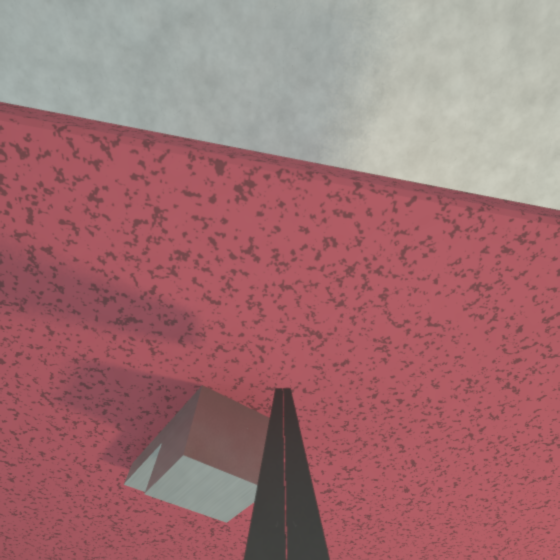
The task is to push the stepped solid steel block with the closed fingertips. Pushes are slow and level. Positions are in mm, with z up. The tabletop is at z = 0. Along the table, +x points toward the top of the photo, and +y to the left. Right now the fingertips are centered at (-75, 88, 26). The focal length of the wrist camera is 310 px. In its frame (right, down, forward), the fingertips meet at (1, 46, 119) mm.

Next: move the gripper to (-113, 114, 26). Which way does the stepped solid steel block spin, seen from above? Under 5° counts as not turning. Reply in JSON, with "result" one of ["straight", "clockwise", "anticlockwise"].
{"result": "straight"}

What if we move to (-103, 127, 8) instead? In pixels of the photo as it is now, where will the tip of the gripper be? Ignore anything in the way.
(201, 409)

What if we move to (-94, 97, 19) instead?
(262, 416)

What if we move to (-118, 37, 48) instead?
(412, 520)
